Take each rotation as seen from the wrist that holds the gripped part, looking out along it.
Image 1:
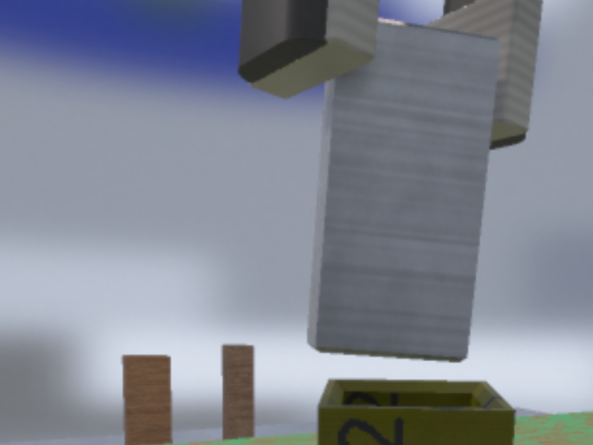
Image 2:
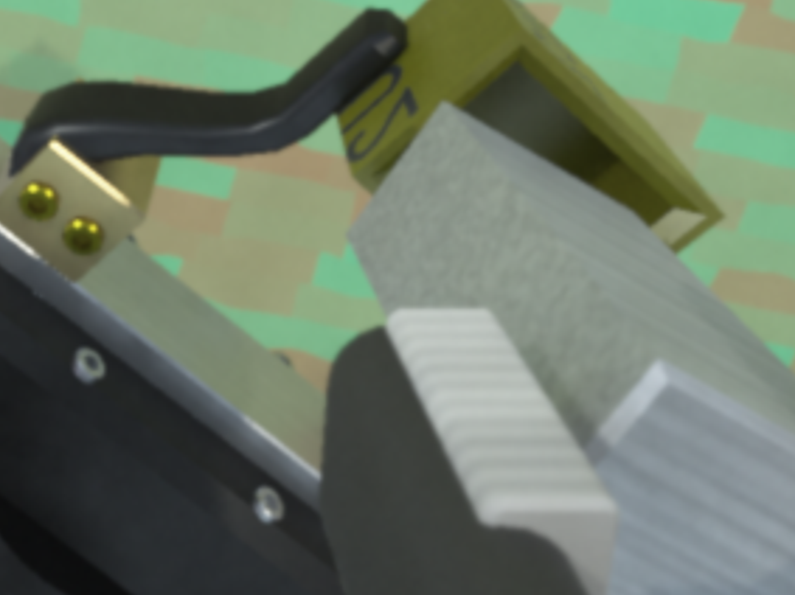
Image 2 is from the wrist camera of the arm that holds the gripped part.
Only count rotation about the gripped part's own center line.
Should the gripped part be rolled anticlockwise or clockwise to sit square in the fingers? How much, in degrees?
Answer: 31° anticlockwise
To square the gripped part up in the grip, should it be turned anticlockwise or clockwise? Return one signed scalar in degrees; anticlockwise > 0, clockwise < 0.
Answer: 31
